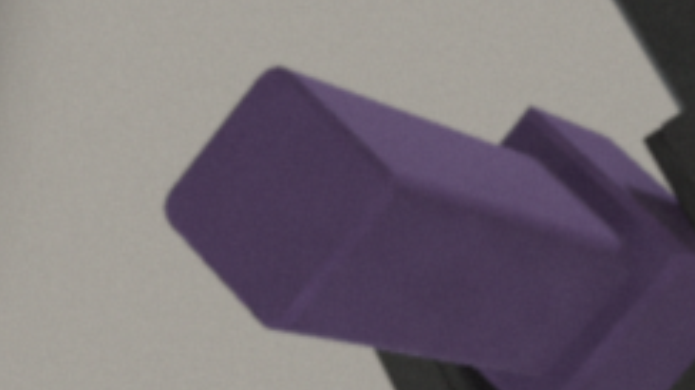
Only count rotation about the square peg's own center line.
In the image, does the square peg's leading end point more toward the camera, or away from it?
Toward
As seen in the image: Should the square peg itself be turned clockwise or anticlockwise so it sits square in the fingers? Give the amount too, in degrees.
18 degrees clockwise
